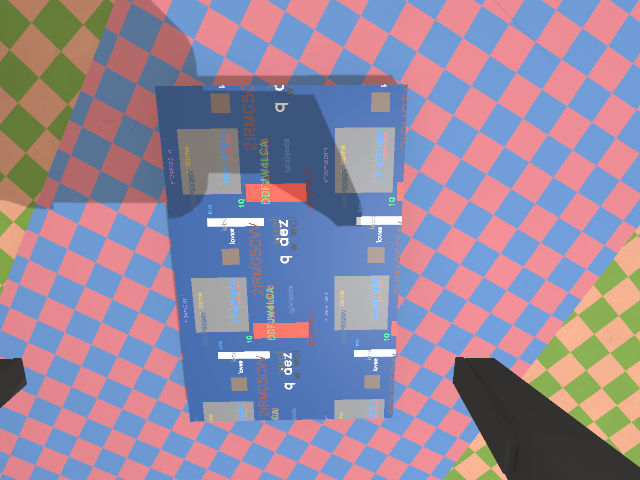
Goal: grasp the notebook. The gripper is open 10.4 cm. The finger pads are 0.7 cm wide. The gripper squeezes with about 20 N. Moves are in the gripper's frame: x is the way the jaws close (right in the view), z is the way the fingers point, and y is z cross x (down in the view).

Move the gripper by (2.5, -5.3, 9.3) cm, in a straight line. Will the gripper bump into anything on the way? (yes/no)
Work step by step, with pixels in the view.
Path of the gripper's tip: (241, 369) to (330, 138)
Height above the table: 8.2 cm to -1.1 cm
After 8.3 cm, a finger hits the notebook at (176, 181).
Answer: yes

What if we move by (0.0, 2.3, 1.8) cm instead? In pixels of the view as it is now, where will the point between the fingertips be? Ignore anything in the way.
(254, 403)

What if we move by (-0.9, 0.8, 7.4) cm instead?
(251, 287)

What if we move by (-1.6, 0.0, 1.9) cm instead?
(196, 332)
